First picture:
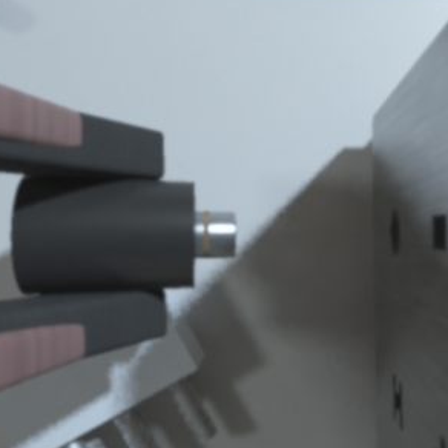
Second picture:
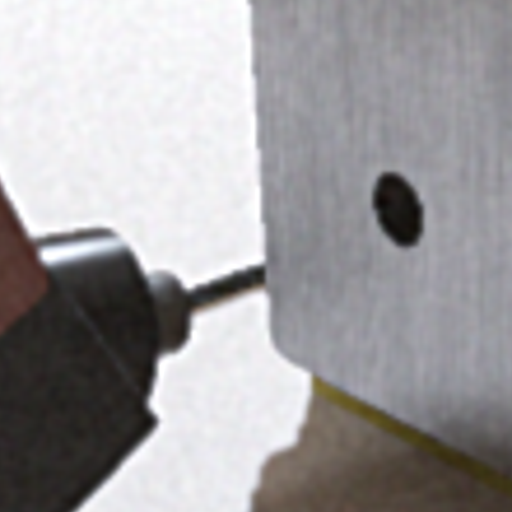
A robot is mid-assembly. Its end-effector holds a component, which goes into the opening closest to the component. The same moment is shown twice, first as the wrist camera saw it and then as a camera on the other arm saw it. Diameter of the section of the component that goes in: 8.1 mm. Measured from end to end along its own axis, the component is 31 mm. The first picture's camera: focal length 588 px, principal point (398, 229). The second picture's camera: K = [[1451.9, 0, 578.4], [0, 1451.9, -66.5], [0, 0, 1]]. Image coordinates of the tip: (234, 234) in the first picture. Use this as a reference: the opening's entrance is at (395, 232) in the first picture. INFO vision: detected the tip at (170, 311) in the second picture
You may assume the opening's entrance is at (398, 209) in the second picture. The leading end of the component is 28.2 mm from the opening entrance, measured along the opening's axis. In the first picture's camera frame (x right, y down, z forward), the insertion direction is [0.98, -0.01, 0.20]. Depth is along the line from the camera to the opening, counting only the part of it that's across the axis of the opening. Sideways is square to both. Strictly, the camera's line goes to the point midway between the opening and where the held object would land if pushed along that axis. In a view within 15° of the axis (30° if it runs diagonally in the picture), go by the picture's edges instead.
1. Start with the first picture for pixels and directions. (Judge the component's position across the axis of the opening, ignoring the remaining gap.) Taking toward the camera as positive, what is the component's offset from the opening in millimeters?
-1 mm

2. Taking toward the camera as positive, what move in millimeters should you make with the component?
1 mm

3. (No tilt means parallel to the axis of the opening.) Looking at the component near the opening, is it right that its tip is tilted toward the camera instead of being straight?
No

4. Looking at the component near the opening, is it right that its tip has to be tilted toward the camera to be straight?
Yes
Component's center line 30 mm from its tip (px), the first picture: (36, 235)
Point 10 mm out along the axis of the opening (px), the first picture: (339, 233)
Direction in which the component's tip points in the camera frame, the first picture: [0.94, 0.00, 0.34]
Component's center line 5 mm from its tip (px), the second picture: (122, 322)
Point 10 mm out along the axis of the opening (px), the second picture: (323, 238)
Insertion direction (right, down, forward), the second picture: [0.67, -0.16, 0.72]
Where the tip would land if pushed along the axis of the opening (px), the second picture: (398, 221)
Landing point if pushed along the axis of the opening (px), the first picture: (393, 232)
